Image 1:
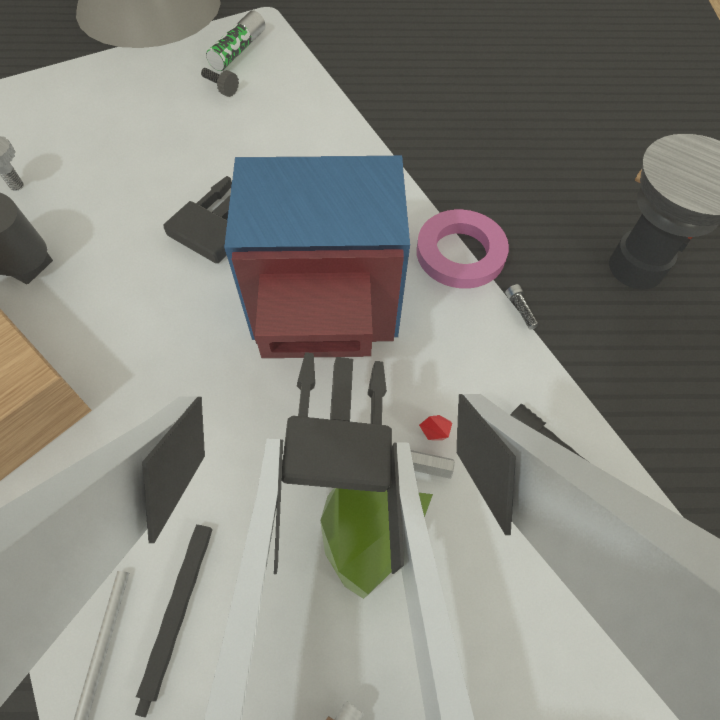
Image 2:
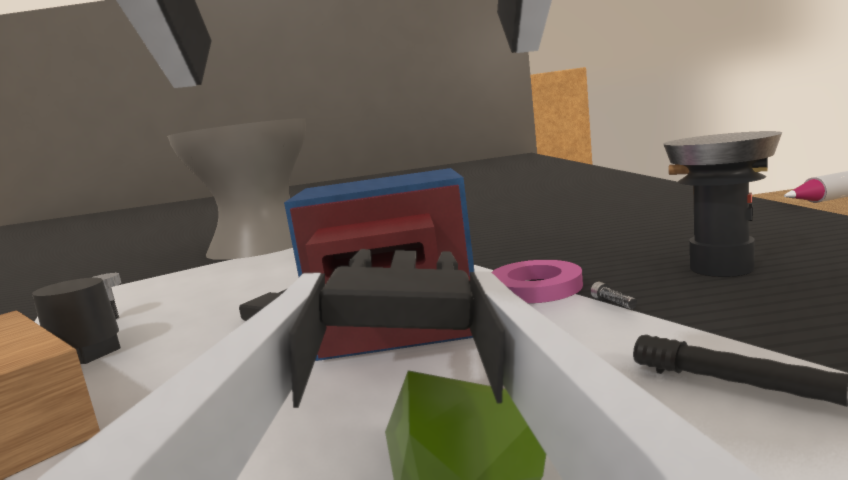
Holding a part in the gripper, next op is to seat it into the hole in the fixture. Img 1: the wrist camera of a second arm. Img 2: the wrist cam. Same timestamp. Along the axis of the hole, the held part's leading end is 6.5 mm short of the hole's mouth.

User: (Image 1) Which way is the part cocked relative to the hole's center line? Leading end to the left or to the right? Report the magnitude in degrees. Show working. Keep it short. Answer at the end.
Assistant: Leading end at (343, 361)
30 mm back along its center line: (338, 436)
If it were straight, that would be at (344, 436)
The difference has a component of 5.8 px to the left
At about 2.88 px/mm, that's 5.8 / 2.88 = 2.0 mm
Its back end leans asin(2.0 / 30) = 4° that way, so its leading end points to the right
So: right, 4°

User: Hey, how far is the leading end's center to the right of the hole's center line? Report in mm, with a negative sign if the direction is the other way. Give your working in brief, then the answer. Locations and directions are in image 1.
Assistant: Leading end at (343, 361), hole at (315, 346)
Gap along the axis ≈ 6.5 mm
Pushed straight in, it lands at (343, 346)
Its miss has a component of 28.0 px to the right
Scale that way ≈ 2.65 px/mm
Offset = 28.0 / 2.65 = 10.6 mm
So: 10.6

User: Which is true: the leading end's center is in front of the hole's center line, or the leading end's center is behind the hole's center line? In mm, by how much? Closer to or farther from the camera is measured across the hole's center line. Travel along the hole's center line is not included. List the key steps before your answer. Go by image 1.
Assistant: Image 1: leading end at (343, 361), hole at (315, 346)
Image 2: leading end at (405, 259), hole at (373, 259)
Let g be the gap along the axis, d the offset away from image 1's camera, and s the offset to the right in image 1
s ≈ 10.6 mm
In image 1 it looks 5.2 mm out along the axis: 0.86 g + 0.51 d - 0.01 s = 5.2
In image 2 it looks -1.8 mm out along the axis: 0.25 g + 0.93 d - 0.27 s = -1.8
Solving: g = 6.5 mm, d = -0.6 mm
So: in front, 0.6 mm

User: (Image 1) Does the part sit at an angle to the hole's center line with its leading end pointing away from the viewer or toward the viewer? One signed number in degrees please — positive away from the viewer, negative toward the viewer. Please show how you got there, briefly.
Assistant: If it were straight, the part would be seen about 61° from end-on
It's seen about 61° from end-on
Its back end leans 61 - 61 = 0°
So: 0

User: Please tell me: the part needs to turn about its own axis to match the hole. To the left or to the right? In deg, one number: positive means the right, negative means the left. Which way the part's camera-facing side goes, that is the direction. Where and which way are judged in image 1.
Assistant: -9

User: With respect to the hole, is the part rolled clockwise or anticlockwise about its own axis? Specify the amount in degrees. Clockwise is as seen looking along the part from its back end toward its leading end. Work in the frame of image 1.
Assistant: clockwise, 9°

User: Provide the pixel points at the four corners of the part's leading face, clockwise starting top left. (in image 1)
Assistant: (304, 352), (383, 361), (380, 369), (303, 360)

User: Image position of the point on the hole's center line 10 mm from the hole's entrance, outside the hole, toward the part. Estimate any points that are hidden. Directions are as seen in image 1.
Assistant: (314, 370)

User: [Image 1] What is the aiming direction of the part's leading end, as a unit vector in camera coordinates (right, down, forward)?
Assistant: [0.04, -0.87, 0.49]

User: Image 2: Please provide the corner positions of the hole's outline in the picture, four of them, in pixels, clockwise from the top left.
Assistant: (320, 255), (423, 241), (426, 263), (325, 278)

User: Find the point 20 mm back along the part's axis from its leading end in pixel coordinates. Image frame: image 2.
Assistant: (402, 277)

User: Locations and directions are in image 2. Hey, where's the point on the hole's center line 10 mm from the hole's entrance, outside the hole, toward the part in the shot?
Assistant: (372, 267)

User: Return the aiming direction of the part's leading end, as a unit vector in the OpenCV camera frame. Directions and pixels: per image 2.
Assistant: [0.02, -0.22, 0.98]

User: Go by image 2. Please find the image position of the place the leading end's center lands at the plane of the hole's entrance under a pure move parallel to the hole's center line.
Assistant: (405, 255)

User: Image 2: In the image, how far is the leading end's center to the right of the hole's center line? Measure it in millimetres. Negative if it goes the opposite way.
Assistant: 10.5

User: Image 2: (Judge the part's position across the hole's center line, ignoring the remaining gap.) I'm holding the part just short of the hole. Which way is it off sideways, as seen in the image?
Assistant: Right.
